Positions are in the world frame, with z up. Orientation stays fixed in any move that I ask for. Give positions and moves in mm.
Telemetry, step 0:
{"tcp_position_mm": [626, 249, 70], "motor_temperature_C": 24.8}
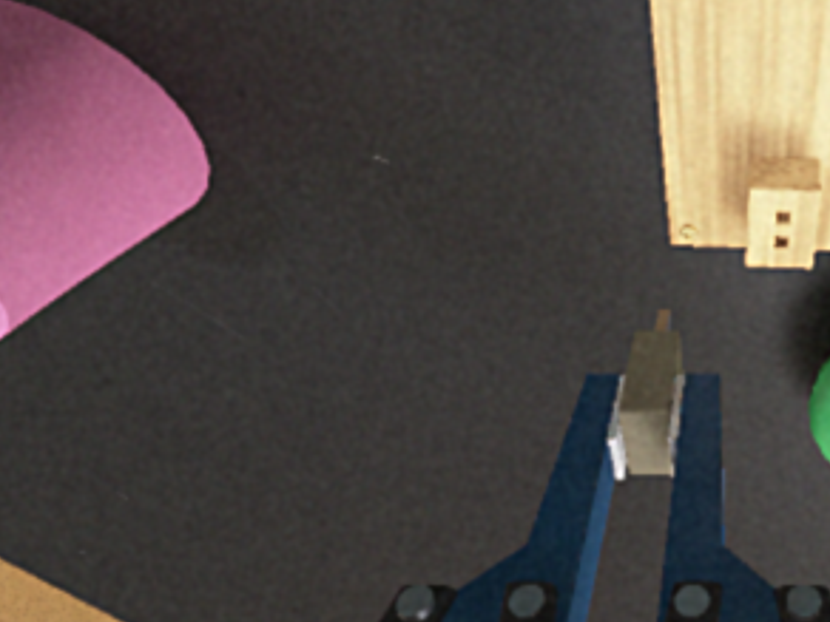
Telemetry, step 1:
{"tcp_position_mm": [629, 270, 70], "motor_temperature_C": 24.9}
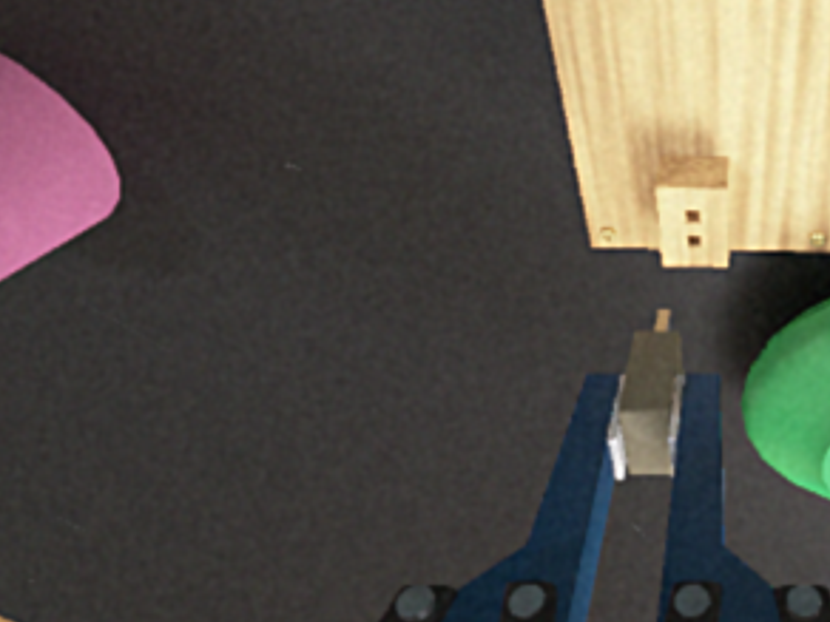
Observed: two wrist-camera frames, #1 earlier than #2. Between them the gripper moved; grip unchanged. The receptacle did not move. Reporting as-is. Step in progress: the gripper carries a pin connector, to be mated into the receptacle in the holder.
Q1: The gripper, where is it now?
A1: [629, 270, 70]
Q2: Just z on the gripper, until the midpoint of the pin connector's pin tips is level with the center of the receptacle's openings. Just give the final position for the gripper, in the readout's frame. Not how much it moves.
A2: [629, 270, 37]
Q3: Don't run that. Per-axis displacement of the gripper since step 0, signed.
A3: [3, 21, 0]
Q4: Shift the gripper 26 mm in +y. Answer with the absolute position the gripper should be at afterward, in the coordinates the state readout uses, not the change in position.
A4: [629, 296, 70]
